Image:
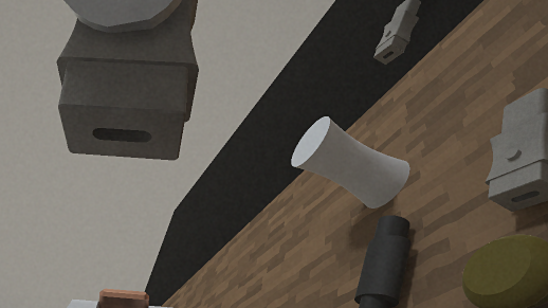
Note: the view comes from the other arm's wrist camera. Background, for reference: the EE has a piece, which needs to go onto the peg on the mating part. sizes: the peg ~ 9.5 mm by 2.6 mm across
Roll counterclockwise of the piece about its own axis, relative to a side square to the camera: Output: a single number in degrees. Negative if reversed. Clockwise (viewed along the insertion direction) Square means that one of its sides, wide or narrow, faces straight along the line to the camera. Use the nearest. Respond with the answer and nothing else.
-6.0
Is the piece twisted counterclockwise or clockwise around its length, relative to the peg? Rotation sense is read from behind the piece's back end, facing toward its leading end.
Clockwise
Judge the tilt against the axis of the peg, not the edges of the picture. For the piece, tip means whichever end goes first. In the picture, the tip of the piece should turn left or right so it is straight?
right
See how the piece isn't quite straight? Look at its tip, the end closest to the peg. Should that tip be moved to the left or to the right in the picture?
Right
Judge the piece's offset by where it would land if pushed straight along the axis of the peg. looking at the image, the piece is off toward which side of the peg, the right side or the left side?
the left side
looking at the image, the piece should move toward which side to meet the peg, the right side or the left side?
the right side
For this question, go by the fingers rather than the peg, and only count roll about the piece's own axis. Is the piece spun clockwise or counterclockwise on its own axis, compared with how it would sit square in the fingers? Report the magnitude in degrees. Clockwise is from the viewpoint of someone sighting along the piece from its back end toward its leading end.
Counterclockwise, 3.8°
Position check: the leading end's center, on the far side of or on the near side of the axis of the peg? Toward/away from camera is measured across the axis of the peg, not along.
Far side
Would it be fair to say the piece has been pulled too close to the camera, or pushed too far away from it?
pushed
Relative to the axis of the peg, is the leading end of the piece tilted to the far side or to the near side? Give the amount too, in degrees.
Near side, 43.7°
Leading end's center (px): (121, 135)
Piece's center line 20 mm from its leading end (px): (132, 49)
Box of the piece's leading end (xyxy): [56, 104, 186, 161]
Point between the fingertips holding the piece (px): (139, 54)
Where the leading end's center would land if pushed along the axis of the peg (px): (111, 284)
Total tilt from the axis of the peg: 43.8°
